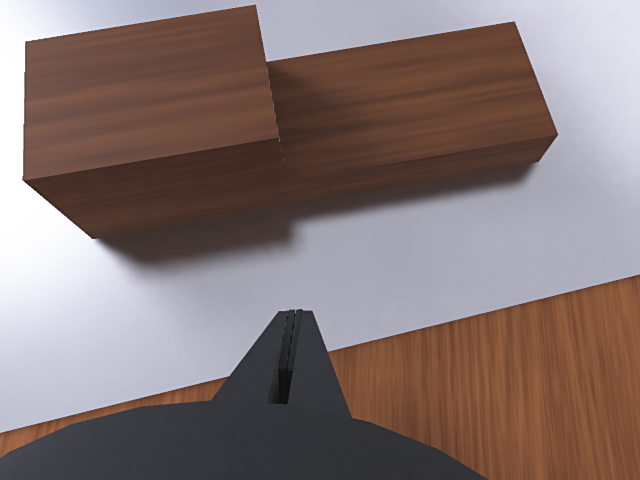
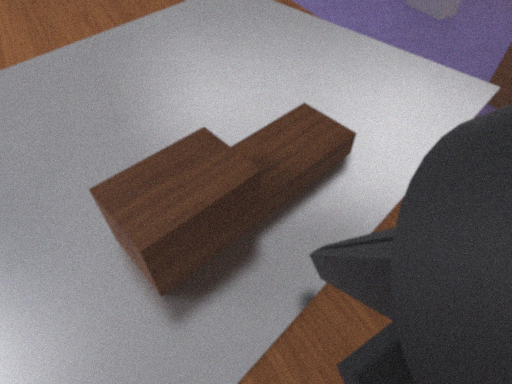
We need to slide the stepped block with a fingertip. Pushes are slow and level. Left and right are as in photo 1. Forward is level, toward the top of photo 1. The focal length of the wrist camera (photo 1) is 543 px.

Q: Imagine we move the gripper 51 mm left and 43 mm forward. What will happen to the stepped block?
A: It slides, and turns clockwise by about 10° (seen from above).

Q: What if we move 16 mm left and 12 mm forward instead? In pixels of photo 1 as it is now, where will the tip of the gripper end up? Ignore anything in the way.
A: [239, 288]

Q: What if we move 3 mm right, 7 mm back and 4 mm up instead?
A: [305, 352]
